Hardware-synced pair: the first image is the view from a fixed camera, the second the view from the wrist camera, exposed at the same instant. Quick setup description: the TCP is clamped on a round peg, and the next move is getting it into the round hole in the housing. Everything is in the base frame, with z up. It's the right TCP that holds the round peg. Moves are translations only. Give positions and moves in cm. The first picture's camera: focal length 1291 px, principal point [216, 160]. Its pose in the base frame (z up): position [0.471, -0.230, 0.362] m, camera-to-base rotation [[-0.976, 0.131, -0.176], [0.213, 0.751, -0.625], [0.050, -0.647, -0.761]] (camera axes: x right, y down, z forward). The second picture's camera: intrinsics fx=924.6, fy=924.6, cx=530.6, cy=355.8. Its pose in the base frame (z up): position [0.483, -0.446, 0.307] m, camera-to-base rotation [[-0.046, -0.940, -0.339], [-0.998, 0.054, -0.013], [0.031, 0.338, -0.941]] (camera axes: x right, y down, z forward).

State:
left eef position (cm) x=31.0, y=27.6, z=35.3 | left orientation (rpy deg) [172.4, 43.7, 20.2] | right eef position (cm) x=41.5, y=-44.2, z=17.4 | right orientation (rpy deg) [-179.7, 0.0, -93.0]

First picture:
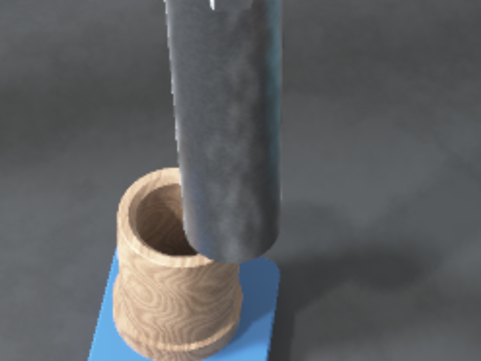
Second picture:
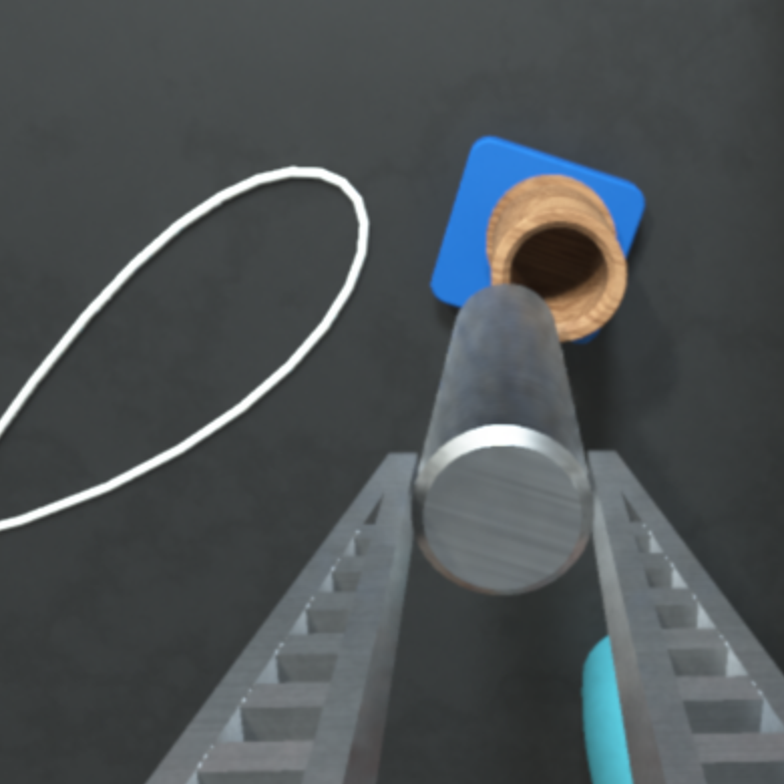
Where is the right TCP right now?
x=41.5, y=-44.2, z=17.4
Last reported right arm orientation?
[-179.7, 0.0, -93.0]
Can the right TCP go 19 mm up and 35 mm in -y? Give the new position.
x=41.5, y=-47.7, z=19.3
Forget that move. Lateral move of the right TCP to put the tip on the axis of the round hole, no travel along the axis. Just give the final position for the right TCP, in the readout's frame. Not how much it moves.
x=42.6, y=-45.7, z=17.4
